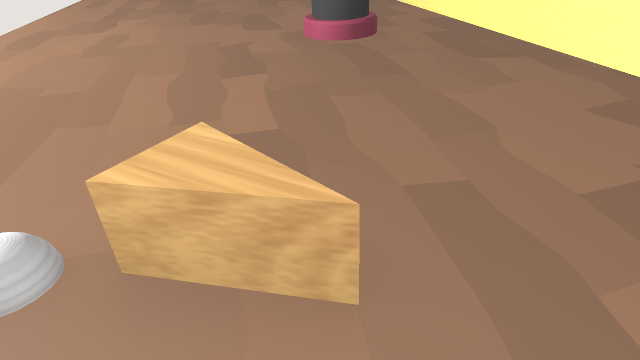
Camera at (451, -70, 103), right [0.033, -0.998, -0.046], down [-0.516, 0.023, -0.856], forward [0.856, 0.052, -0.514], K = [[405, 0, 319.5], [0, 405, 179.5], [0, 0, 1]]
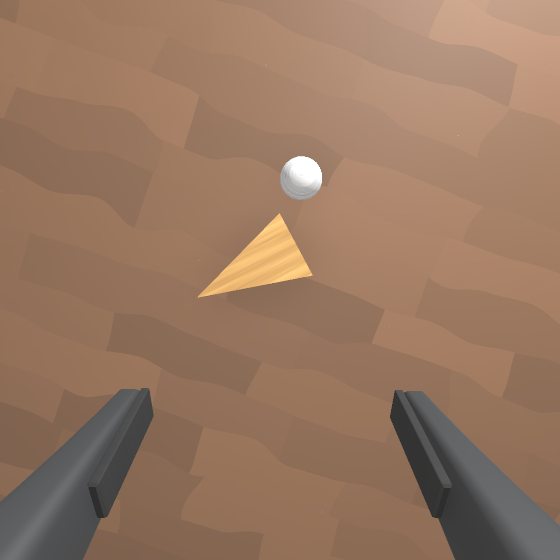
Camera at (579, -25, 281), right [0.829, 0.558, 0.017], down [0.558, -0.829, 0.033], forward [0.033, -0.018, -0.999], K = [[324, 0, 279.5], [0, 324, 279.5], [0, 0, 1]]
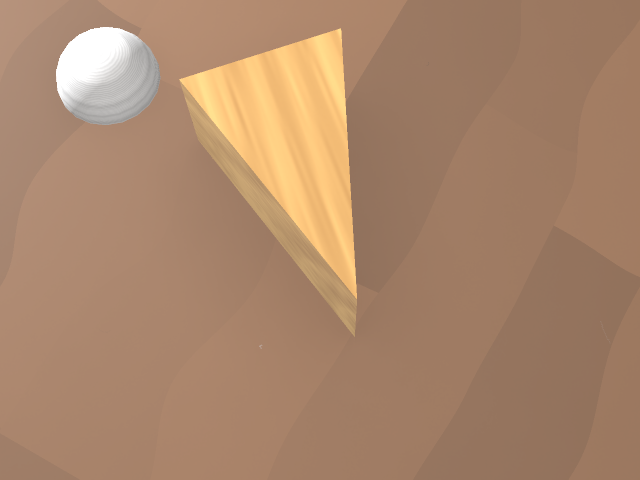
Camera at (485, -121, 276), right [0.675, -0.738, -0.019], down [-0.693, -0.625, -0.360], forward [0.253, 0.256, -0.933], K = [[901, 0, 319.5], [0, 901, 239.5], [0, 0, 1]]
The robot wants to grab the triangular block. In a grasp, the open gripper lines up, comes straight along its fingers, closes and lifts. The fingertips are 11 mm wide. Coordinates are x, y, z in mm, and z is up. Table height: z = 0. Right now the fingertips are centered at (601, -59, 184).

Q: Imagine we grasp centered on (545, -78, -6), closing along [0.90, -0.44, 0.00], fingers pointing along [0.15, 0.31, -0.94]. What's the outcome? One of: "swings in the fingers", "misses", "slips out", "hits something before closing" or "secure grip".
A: hits something before closing
